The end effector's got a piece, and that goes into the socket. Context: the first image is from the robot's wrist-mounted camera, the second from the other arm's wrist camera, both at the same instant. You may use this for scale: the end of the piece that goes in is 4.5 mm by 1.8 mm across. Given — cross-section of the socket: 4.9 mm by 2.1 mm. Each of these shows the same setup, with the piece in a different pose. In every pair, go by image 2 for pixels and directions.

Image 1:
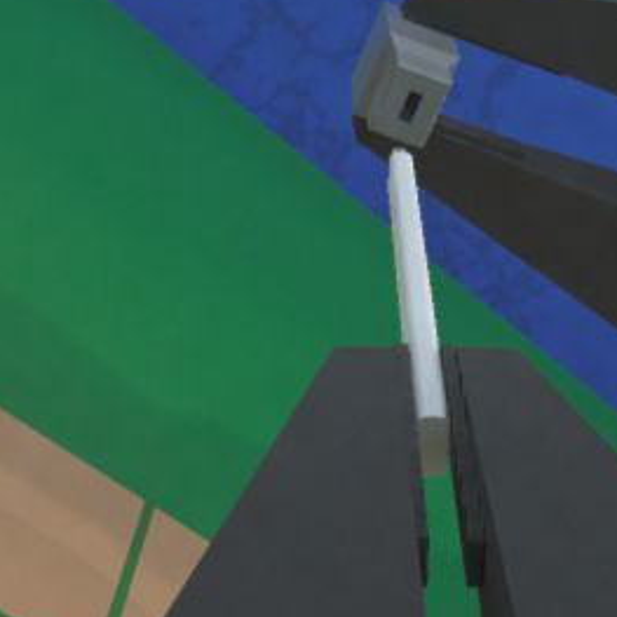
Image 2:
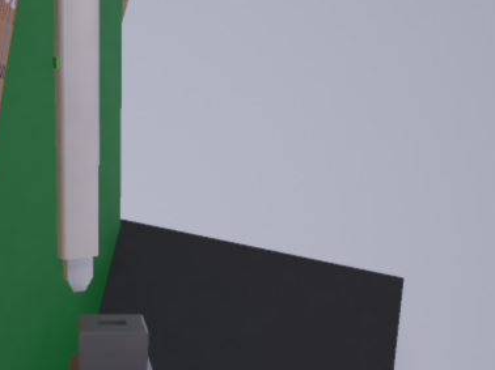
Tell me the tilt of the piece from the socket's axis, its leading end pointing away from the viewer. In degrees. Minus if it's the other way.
-0.3

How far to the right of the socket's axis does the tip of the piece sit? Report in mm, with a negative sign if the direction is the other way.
-5.8

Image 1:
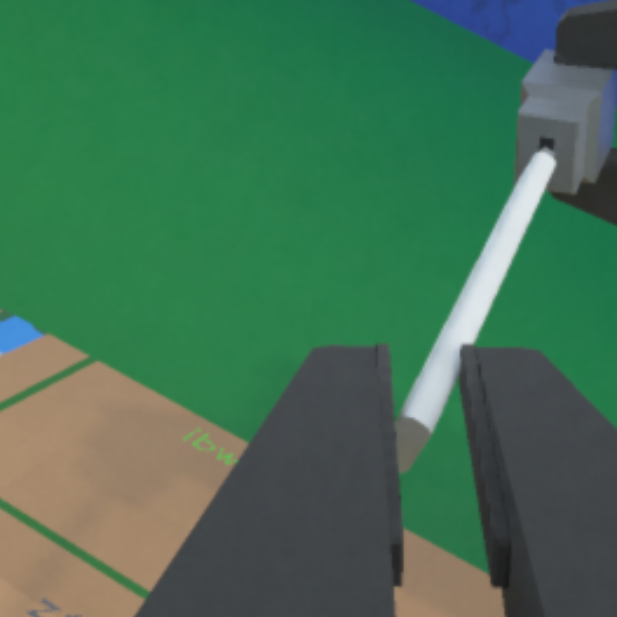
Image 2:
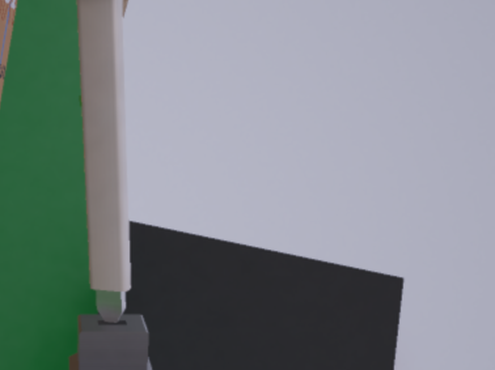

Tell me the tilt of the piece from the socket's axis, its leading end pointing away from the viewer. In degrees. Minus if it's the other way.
0.7

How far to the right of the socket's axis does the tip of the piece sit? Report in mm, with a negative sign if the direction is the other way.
-0.1

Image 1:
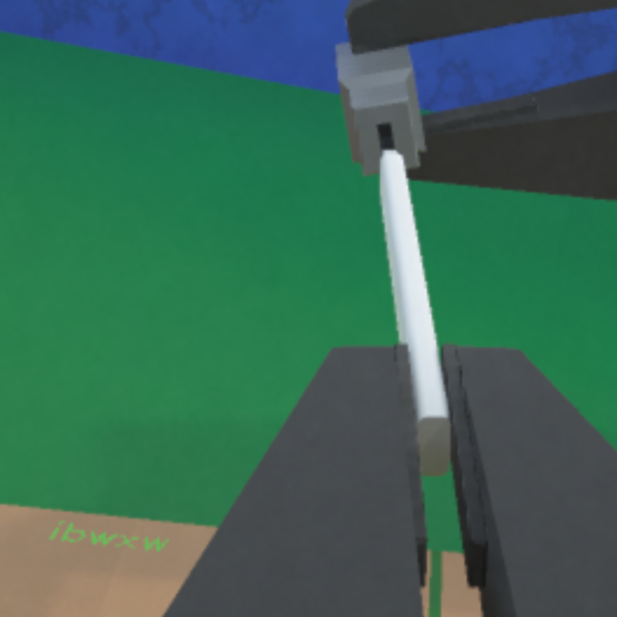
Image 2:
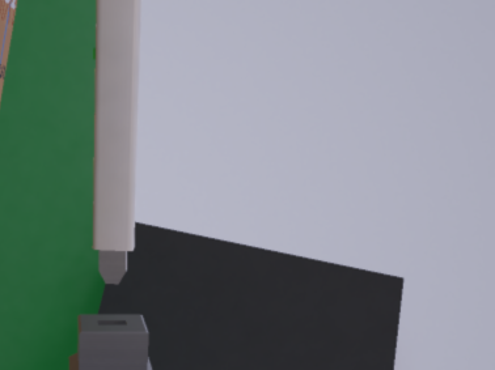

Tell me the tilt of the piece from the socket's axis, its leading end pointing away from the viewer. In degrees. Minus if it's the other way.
0.0

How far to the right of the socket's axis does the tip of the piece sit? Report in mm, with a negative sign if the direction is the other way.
-0.1
